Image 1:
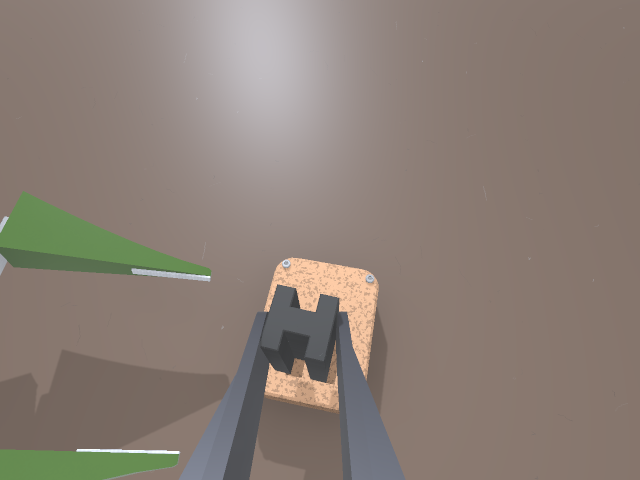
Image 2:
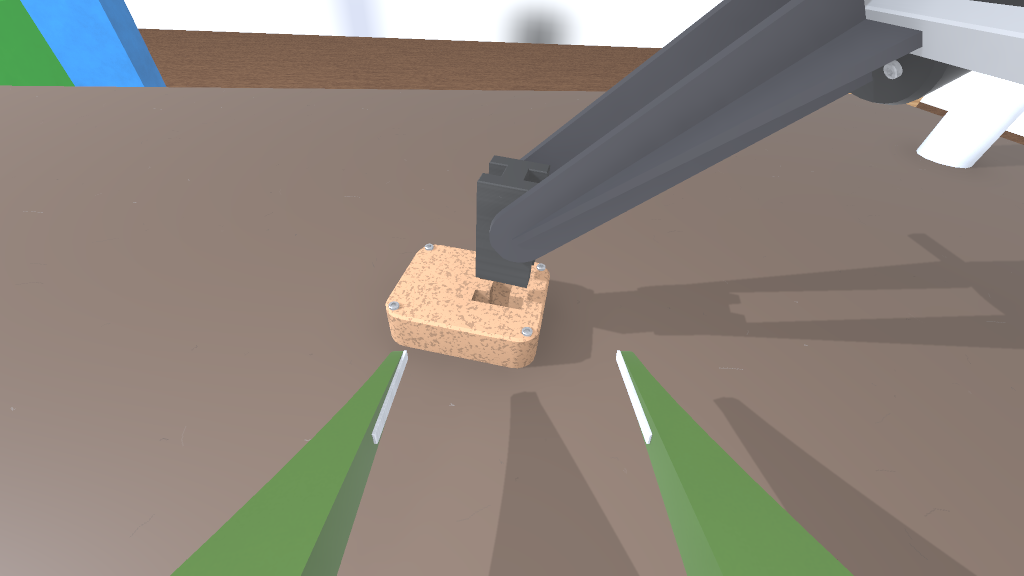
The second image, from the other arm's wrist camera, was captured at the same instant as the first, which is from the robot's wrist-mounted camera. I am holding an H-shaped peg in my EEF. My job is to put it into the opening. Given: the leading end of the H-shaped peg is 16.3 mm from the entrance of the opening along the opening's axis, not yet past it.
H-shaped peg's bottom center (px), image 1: [307, 350]
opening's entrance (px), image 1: [314, 354]
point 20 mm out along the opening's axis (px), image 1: [313, 344]
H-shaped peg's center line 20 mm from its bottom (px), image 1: [304, 340]
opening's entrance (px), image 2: [501, 288]
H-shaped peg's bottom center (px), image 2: [507, 267]
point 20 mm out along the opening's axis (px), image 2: [503, 256]
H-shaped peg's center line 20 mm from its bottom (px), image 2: [510, 230]
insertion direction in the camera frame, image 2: [-0.07, 0.73, 0.67]
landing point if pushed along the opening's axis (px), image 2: [504, 292]
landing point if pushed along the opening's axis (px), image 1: [308, 358]
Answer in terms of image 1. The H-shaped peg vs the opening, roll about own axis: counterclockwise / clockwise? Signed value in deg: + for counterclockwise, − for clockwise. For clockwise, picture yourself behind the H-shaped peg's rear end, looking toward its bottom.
-2
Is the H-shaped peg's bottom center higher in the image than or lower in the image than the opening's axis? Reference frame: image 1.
lower
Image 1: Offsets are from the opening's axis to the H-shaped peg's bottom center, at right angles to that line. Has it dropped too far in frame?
Yes
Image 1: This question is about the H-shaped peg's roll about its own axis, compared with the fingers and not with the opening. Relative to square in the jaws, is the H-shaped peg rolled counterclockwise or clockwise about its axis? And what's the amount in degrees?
14° clockwise
